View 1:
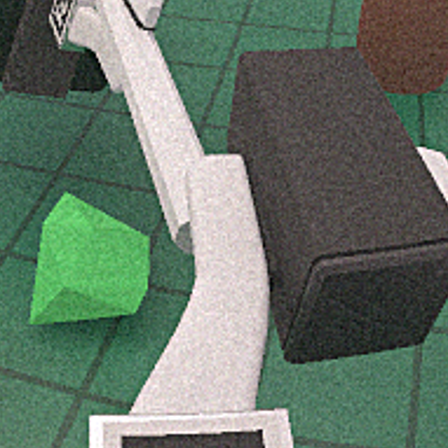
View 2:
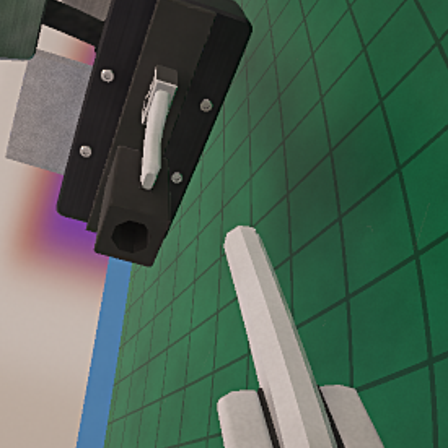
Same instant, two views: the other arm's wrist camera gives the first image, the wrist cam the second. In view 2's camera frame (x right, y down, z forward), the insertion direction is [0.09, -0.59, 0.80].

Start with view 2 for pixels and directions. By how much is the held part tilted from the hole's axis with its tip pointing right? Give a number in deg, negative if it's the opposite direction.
-2.6
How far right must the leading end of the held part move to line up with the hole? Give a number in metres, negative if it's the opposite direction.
-0.0300
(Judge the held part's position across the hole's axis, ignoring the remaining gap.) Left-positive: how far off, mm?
-30.0 mm
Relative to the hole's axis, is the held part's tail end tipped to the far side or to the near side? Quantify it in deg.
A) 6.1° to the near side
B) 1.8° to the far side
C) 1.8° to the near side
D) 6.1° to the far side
A
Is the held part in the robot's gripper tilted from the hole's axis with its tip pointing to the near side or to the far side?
far side
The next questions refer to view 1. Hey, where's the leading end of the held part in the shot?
(204, 233)
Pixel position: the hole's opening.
(291, 98)
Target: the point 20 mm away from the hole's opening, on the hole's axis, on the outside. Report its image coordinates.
(258, 24)
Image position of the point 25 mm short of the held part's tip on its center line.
(168, 137)
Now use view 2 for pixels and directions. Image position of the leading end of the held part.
(242, 242)
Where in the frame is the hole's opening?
(131, 237)
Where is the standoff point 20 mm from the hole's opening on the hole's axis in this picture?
(127, 284)
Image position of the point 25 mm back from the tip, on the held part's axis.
(260, 295)
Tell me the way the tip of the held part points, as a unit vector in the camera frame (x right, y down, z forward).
[0.06, -0.50, 0.86]
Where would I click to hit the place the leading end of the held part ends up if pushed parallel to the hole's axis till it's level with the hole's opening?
(241, 238)
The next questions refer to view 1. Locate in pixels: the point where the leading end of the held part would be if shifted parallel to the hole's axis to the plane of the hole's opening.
(205, 240)
